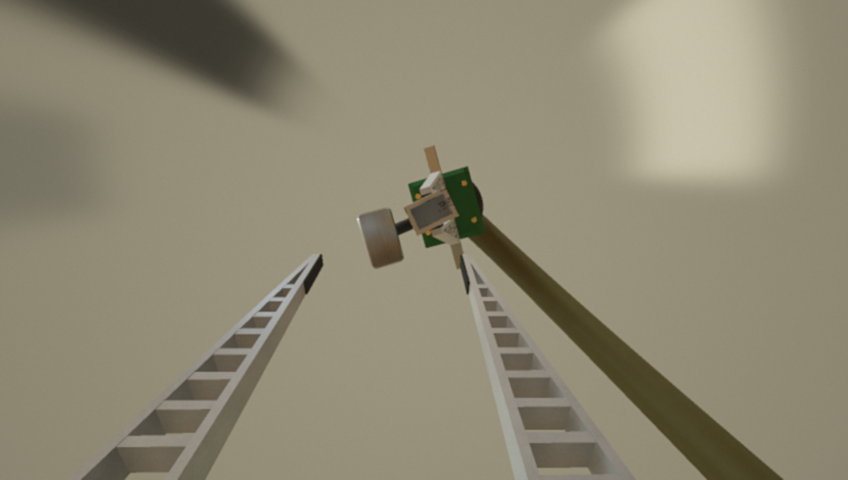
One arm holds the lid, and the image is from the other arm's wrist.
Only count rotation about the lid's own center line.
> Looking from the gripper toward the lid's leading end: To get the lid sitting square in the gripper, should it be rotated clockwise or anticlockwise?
Anticlockwise
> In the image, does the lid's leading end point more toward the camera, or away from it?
Toward
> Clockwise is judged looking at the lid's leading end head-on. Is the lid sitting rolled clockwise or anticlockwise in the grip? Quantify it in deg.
Anticlockwise, 11°
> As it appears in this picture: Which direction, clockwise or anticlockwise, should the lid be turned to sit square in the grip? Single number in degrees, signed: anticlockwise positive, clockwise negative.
-11
